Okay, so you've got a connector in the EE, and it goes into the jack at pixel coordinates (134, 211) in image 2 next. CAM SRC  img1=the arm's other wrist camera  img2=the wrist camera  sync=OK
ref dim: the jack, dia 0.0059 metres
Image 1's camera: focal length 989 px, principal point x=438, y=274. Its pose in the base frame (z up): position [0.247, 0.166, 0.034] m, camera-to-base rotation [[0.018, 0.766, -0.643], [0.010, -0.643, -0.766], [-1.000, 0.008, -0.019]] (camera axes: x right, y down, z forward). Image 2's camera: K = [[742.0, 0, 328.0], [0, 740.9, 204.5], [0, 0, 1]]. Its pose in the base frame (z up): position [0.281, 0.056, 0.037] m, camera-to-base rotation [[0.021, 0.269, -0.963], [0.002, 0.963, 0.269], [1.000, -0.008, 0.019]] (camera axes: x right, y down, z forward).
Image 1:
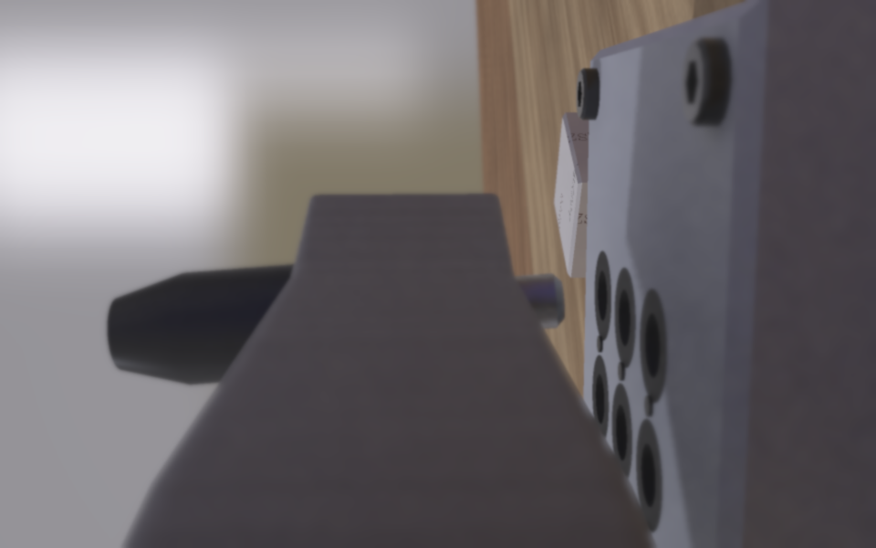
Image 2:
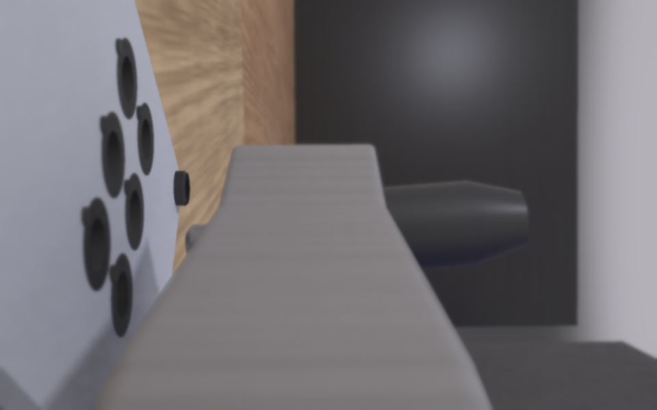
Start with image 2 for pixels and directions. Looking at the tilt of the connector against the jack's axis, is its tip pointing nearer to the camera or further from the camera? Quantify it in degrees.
3° further

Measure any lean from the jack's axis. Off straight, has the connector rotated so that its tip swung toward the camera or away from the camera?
Away from the camera

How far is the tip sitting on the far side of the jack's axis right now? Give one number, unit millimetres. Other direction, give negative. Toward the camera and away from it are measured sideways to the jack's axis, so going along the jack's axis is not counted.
0.3

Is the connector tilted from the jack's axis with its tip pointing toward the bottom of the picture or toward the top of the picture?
Down

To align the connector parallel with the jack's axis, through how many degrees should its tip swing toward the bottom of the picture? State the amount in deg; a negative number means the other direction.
-4
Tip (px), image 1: x=562, y=300
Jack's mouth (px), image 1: x=624, y=317
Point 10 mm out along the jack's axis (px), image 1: x=529, y=318
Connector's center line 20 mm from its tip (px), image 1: x=363, y=315
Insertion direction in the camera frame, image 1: [1.00, -0.01, 0.02]
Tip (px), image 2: x=188, y=245
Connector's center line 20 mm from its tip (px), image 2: x=336, y=233
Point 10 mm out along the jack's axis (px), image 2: x=209, y=211
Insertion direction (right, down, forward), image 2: [-1.00, 0.01, -0.02]
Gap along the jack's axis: 7.1 mm
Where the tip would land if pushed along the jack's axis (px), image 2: x=135, y=245
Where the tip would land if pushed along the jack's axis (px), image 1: x=633, y=299

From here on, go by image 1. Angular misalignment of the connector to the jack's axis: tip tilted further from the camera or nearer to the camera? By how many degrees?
3° nearer

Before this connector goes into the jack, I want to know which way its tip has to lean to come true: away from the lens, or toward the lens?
Away from the lens
